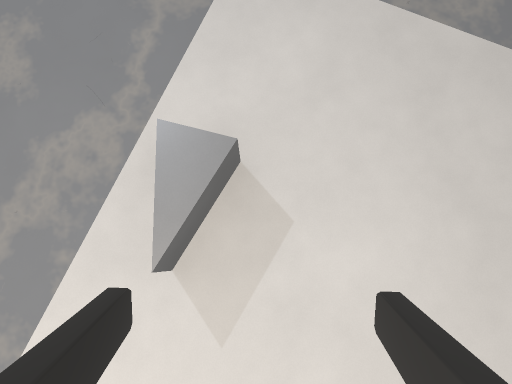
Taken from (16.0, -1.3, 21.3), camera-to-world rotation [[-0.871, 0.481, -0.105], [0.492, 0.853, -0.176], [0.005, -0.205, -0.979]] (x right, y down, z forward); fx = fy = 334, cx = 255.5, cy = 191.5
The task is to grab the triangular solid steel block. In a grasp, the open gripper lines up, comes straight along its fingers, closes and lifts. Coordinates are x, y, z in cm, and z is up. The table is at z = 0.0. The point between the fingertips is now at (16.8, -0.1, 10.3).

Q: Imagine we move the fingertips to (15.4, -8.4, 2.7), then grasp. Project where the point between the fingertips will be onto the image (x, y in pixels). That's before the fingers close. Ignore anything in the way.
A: (204, 147)

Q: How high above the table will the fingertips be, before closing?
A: 2.7 cm

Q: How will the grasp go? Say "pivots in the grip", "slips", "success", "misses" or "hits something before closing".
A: success

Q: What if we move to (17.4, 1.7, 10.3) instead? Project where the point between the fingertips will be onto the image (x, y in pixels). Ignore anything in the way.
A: (263, 372)
